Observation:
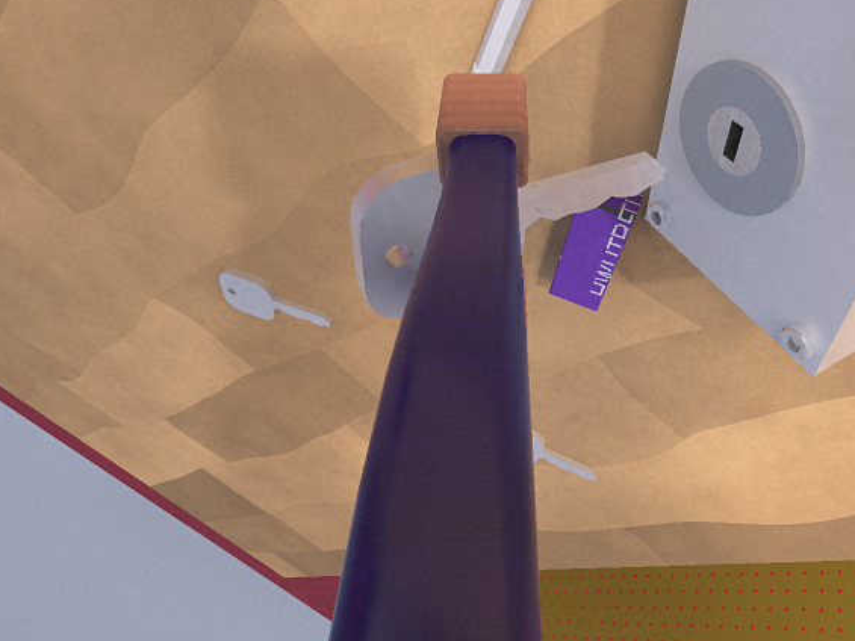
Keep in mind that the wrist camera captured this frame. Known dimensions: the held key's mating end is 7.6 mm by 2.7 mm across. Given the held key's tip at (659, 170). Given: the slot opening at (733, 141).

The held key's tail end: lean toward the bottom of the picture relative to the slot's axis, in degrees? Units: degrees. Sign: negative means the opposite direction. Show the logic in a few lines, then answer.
Leading end at (659, 170)
50 mm back along its center line: (381, 252)
If it were straight, that would be at (385, 274)
The difference has a component of 22.4 px toward the top of the picture
At about 7.16 px/mm, that's 22.4 / 7.16 = 3.1 mm
Its tail end leans asin(3.1 / 50) = 4° that way, so its leading end points toward the bottom of the picture
Final answer: -4
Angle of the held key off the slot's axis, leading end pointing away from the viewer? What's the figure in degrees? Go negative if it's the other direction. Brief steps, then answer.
If it were straight, the held key would be seen about 55° from end-on
It's seen about 52° from end-on
Its tail end leans 55 - 52 = 3° toward the viewer, so its leading end points away from the viewer
Final answer: 3
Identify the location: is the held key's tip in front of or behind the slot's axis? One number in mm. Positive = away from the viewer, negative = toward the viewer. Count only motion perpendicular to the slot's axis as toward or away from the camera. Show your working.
Leading end at (659, 170), slot at (733, 141)
Gap along the axis ≈ 19.1 mm
Pushed straight in, it lands at (739, 139)
Its miss has a component of 6.4 px toward the viewer
Scale that way ≈ 3.75 px/mm
Offset = 6.4 / 3.75 = 1.7 mm
Final answer: -1.7
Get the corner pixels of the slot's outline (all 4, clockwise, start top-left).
(732, 119), (744, 128), (733, 163), (722, 154)
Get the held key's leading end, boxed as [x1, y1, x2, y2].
[653, 160, 665, 179]
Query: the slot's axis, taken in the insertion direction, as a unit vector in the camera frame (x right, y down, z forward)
[0.84, -0.33, 0.43]
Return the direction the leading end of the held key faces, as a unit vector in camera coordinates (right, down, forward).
[0.85, -0.26, 0.47]
